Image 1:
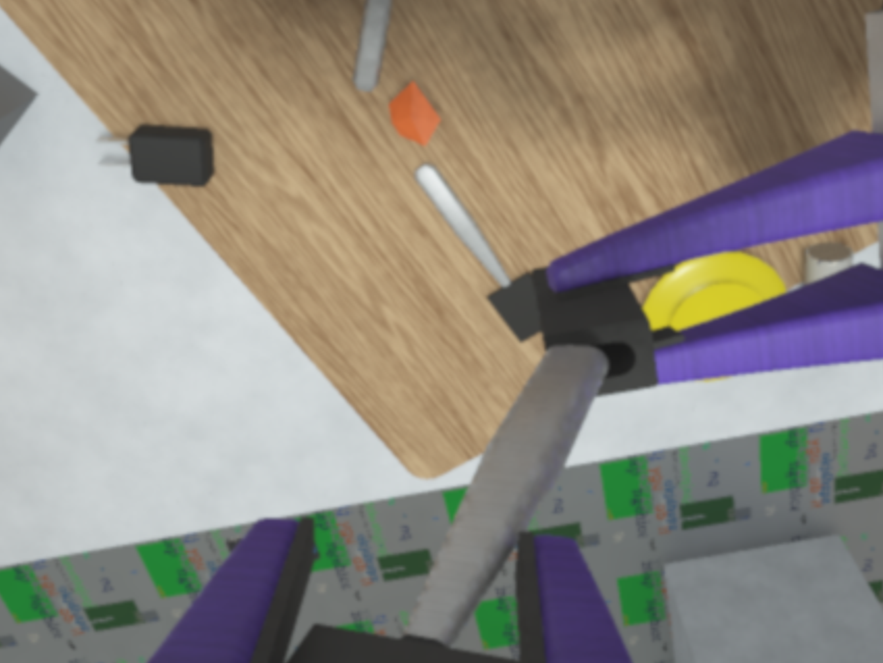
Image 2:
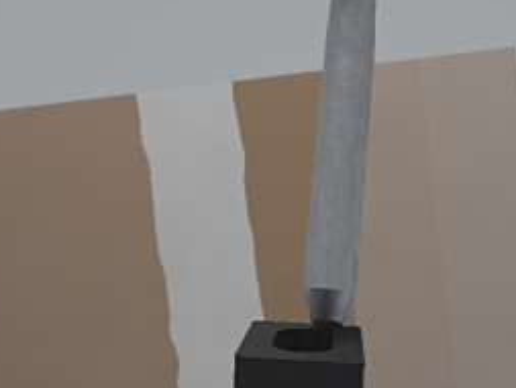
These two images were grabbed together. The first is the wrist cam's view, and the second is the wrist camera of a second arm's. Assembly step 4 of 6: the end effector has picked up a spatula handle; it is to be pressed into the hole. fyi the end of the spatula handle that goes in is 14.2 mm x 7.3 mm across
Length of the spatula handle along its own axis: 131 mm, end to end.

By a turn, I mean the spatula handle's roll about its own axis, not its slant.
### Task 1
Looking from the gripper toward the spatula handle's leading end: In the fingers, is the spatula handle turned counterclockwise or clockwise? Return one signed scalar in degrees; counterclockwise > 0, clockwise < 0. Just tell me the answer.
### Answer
9.6

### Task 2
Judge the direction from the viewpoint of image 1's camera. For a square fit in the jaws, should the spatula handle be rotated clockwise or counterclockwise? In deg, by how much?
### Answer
Clockwise, 9.6 deg

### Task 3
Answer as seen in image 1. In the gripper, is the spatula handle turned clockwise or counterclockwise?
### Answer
Counterclockwise

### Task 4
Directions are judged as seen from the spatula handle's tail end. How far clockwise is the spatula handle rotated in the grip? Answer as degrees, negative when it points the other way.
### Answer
-9.6
